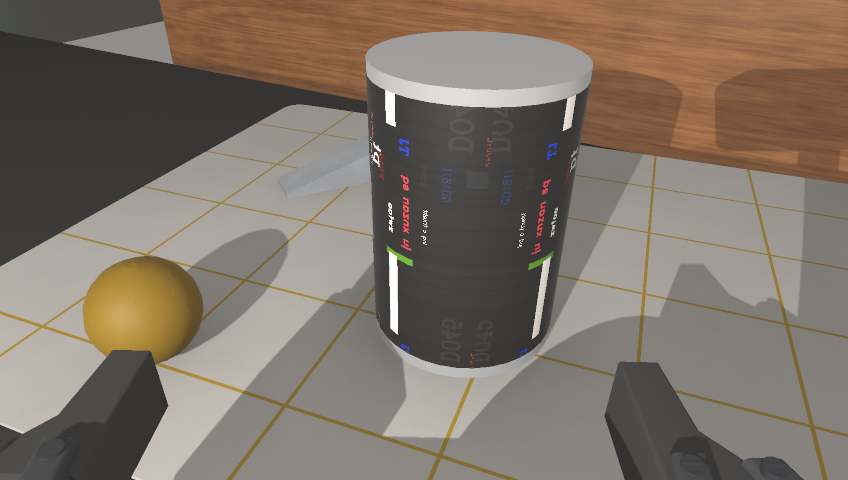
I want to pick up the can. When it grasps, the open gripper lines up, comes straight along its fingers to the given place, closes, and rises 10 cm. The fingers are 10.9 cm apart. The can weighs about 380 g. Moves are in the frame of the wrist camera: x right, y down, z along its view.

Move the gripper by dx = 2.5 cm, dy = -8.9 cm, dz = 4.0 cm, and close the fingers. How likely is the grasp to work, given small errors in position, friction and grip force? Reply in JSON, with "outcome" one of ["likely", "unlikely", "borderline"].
{"outcome": "borderline"}

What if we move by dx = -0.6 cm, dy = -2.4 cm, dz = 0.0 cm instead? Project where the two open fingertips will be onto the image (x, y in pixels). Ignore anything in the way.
(136, 279) and (586, 289)

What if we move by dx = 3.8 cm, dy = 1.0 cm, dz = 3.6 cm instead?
(337, 384) and (695, 393)

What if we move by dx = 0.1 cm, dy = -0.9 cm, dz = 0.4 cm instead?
(172, 341) and (611, 351)

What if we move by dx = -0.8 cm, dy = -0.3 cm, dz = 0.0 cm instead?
(126, 369) and (577, 380)
